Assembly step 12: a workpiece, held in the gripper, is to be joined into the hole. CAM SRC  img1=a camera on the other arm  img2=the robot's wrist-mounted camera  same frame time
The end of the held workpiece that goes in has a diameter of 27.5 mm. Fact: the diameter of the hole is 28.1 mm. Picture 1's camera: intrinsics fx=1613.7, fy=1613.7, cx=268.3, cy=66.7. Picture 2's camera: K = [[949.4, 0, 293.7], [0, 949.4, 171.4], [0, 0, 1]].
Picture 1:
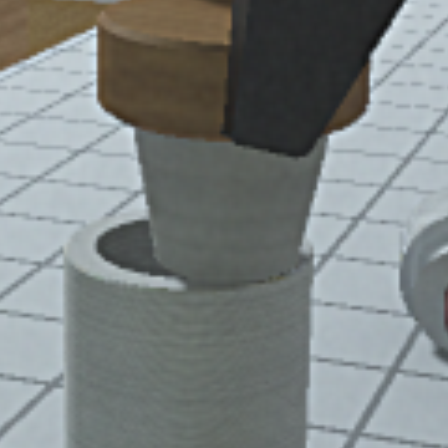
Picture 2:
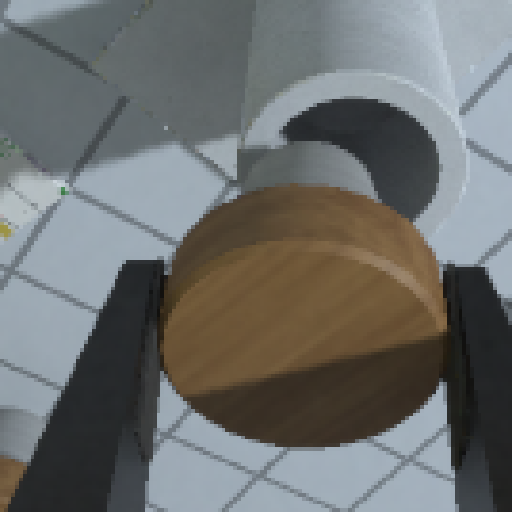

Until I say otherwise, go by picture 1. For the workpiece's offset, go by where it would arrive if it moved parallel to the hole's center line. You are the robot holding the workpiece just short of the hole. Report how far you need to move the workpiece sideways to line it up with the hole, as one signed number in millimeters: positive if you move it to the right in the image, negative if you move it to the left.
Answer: -5.5 mm

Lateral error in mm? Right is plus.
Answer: 5.5 mm

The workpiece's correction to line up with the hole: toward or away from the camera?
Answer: Away
